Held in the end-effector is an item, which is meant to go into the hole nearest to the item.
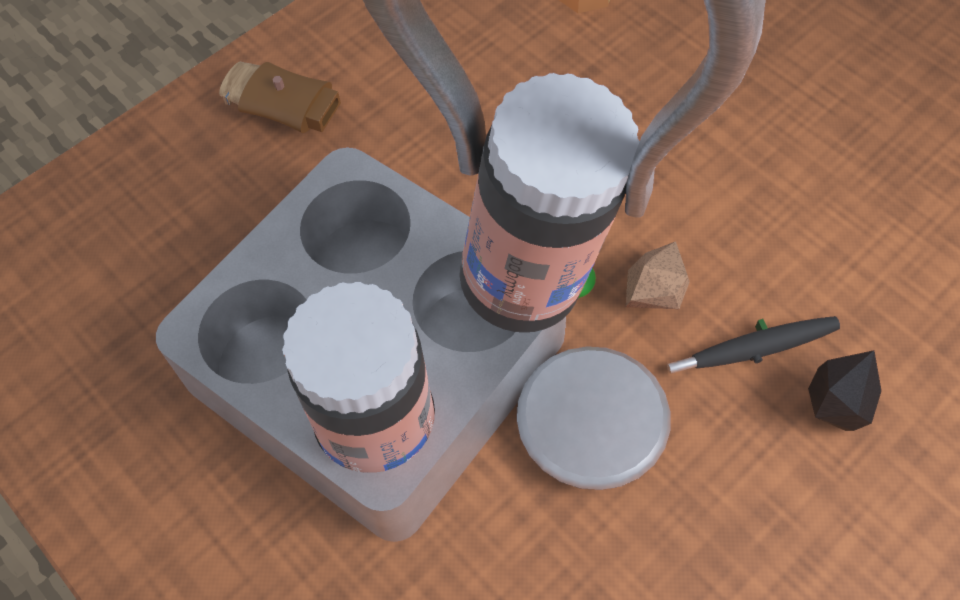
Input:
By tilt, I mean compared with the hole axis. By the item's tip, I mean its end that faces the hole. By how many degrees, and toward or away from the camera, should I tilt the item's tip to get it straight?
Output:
4 degrees, toward the camera.

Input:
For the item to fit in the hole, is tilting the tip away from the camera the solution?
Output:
No

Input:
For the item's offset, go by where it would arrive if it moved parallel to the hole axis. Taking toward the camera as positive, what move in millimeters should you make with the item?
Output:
-8.8 mm

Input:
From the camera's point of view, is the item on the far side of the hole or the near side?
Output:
The near side

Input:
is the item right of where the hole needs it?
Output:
yes

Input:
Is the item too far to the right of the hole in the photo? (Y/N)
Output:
Y

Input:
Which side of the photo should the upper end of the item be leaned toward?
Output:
The left.

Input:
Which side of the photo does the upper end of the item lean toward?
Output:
The right.

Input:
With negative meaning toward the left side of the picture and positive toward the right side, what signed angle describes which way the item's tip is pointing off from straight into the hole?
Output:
-8°
